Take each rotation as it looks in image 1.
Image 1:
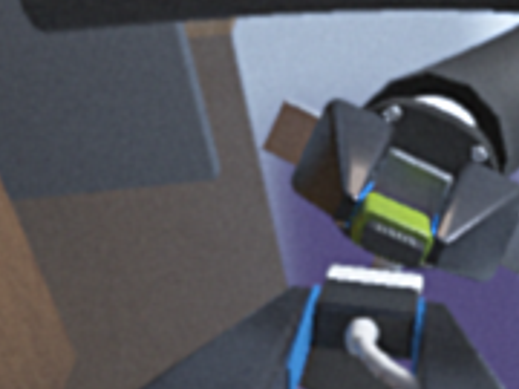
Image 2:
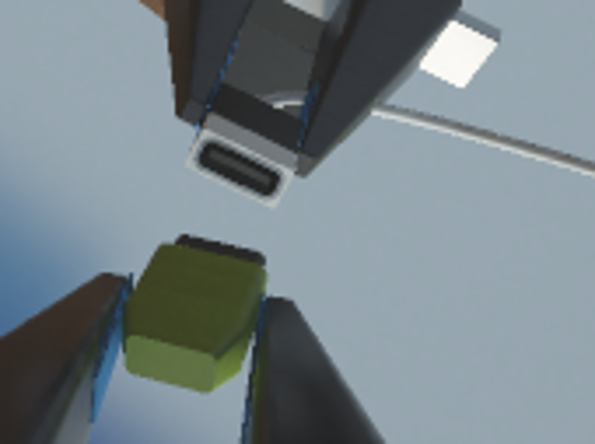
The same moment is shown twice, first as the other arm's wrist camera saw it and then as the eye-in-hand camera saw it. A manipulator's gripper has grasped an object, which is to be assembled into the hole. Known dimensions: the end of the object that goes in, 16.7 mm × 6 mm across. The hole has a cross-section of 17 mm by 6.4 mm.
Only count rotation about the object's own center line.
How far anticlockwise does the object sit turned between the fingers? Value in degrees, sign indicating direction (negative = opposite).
0
